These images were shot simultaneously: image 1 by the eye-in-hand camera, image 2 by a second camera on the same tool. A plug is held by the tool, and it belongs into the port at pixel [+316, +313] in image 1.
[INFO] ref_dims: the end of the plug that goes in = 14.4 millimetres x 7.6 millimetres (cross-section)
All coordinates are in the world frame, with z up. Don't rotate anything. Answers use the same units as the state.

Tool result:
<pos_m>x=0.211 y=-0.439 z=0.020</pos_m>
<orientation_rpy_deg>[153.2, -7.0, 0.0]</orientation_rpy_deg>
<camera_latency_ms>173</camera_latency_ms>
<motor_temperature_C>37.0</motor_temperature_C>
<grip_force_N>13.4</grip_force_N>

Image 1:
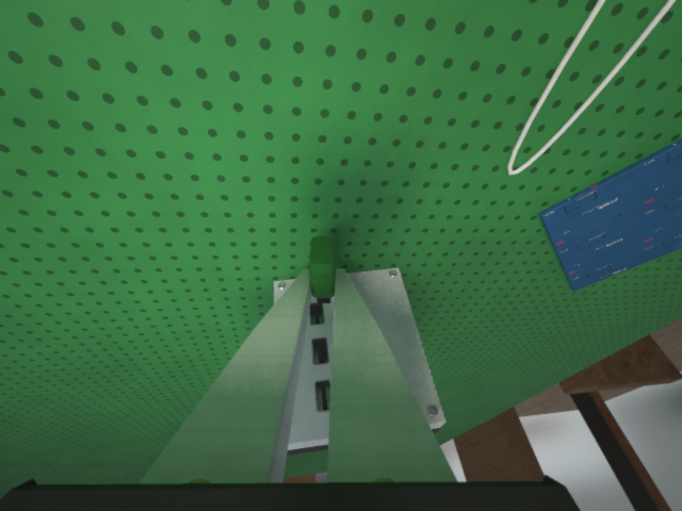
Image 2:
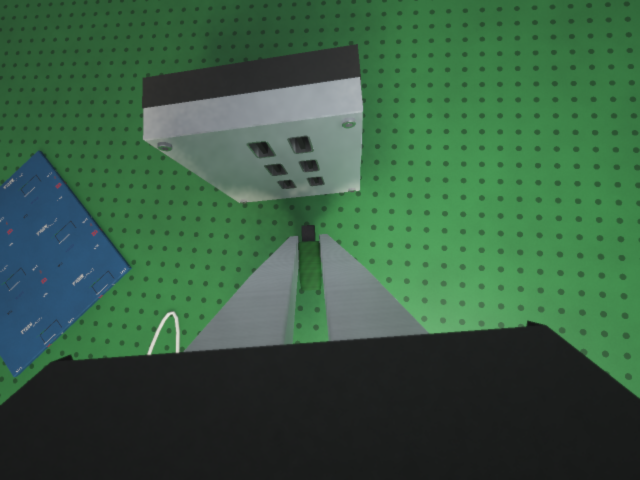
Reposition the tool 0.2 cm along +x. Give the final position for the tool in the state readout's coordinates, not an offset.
x=0.213 y=-0.439 z=0.020
